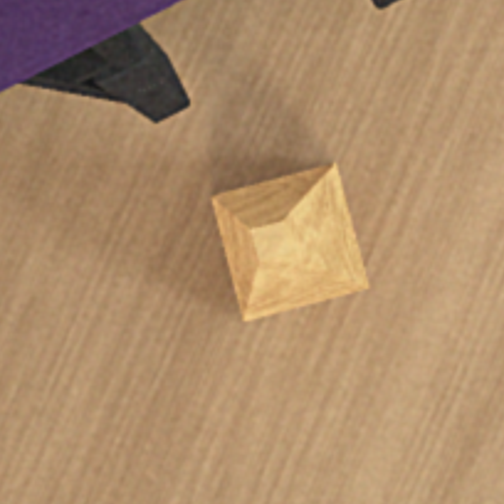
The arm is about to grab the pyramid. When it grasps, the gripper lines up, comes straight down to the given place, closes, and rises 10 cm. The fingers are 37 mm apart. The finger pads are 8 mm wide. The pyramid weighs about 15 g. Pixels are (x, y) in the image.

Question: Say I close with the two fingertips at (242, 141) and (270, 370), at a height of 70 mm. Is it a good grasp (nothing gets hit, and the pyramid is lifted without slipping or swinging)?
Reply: No
